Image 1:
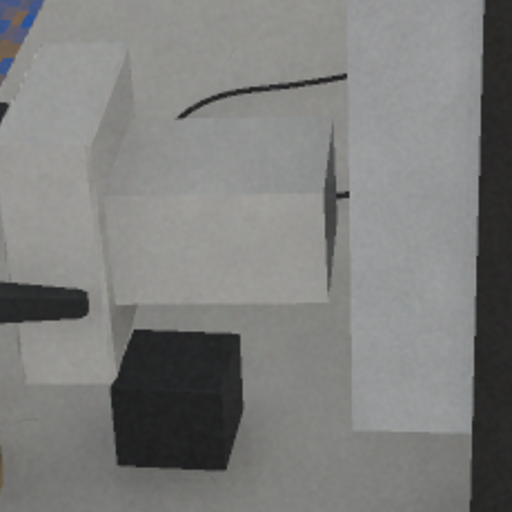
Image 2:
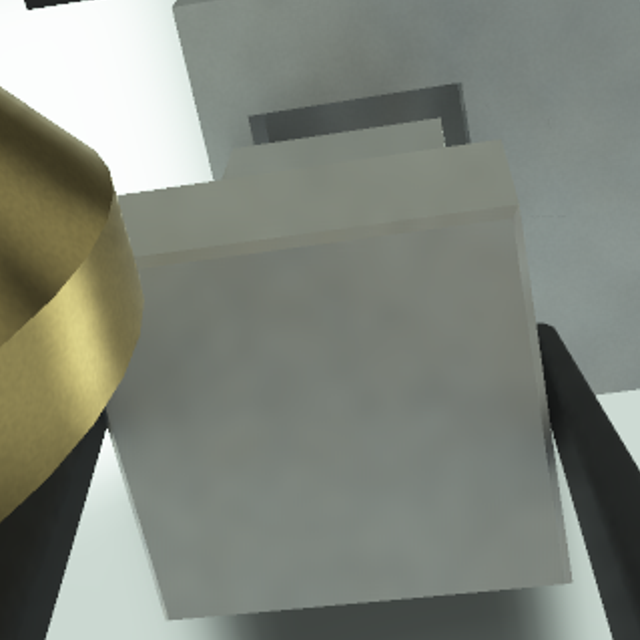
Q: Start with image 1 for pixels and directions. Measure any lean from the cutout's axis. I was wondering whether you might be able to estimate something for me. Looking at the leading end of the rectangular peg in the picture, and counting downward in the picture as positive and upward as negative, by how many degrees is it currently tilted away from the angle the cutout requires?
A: -2°
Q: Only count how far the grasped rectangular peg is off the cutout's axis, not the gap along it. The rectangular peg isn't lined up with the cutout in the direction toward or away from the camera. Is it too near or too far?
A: Too near
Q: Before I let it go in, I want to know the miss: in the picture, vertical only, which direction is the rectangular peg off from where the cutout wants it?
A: Up
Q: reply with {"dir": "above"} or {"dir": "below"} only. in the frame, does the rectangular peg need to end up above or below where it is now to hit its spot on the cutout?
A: {"dir": "below"}
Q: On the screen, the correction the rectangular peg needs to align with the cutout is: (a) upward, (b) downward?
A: (b) downward
